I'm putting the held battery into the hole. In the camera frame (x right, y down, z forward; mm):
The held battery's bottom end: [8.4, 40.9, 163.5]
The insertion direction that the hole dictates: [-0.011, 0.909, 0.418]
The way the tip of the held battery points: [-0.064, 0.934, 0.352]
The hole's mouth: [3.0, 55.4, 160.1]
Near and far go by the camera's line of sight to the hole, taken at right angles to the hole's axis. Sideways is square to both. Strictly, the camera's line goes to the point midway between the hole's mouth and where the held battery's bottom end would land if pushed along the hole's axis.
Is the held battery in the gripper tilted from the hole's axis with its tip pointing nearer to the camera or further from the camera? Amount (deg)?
4° nearer
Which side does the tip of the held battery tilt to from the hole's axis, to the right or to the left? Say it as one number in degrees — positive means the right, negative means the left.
-3
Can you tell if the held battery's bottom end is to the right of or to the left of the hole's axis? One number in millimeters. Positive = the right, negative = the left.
4.8
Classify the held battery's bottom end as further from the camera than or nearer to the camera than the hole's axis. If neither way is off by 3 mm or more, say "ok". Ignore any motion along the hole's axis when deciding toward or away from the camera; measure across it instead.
Further
